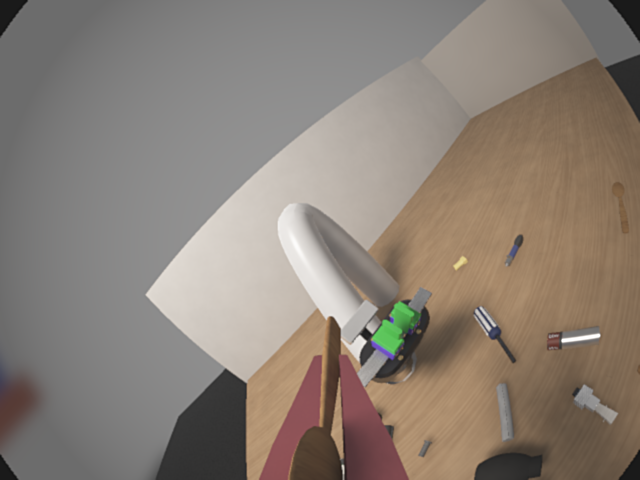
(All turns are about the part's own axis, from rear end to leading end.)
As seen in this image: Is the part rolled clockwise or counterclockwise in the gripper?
counterclockwise
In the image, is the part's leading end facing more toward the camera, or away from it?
away
